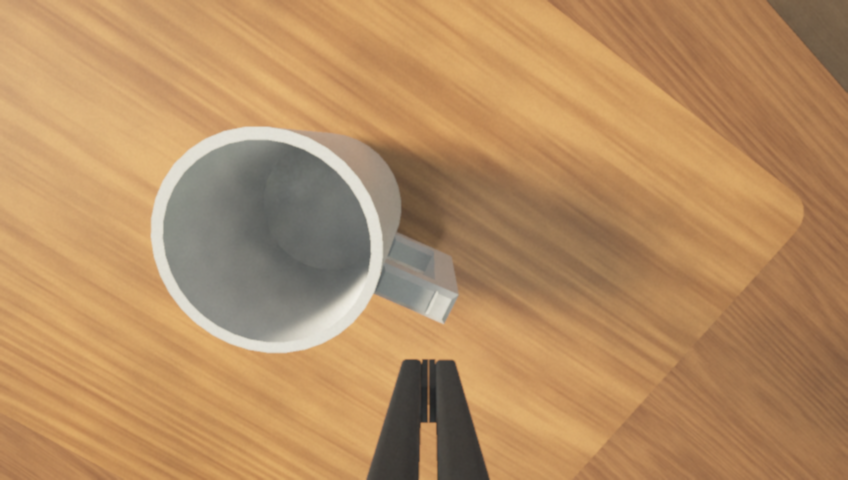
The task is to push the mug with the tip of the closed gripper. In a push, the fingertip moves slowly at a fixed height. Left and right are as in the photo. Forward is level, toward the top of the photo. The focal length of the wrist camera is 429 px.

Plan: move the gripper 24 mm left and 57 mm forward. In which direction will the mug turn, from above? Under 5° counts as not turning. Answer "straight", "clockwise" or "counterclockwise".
counterclockwise
